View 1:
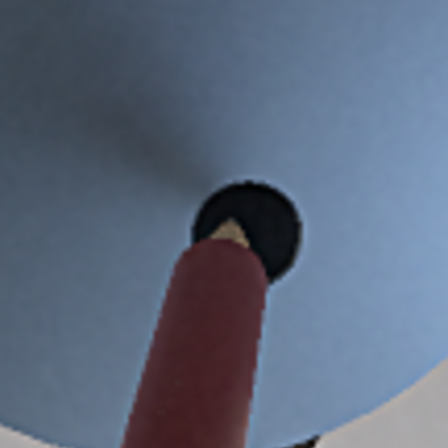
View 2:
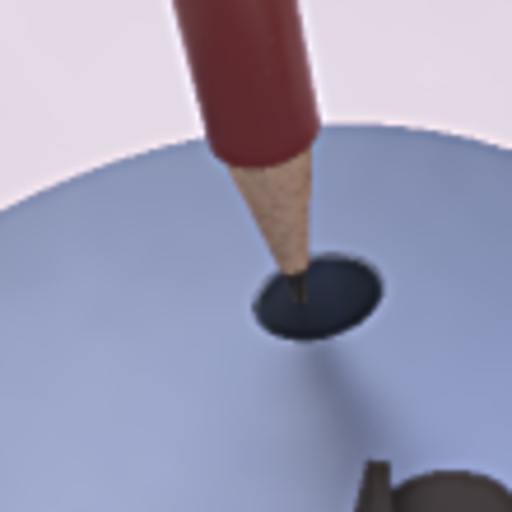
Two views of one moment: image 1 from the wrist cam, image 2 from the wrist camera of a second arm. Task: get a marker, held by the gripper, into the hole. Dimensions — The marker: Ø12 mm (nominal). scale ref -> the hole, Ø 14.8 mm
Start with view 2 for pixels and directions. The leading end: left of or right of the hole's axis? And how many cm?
left, 0.20 cm
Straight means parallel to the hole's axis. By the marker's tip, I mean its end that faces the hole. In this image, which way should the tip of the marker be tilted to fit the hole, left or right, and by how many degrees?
Right, 2 degrees
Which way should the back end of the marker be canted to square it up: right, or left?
It should be canted left.
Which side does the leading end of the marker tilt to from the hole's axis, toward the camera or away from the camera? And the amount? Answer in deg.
away, 7°
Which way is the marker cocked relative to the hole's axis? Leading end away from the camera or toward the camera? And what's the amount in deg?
away, 7°
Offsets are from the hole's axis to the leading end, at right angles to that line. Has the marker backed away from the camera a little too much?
No
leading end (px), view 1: [232, 221]
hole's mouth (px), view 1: [246, 236]
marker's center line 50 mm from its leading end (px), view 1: [203, 355]
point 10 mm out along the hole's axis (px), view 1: [252, 260]
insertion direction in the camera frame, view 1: [-0.04, -0.49, 0.87]
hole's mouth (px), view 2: [317, 295]
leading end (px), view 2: [301, 301]
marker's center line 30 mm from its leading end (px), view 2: [257, 103]
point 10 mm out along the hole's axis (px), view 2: [300, 229]
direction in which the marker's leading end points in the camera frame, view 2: [0.20, 0.64, 0.74]
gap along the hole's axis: 0.23 cm
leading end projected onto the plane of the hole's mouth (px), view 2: [305, 316]
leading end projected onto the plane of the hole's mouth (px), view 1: [231, 216]
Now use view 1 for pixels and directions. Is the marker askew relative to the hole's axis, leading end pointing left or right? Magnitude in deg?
right, 7°
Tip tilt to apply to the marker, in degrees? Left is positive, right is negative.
+7°
